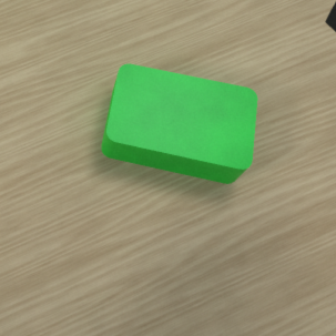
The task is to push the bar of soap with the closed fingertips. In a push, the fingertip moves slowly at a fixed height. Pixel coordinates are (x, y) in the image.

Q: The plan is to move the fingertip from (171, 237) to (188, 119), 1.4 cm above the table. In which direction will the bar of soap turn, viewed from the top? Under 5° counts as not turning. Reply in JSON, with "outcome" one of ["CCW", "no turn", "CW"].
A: {"outcome": "CCW"}
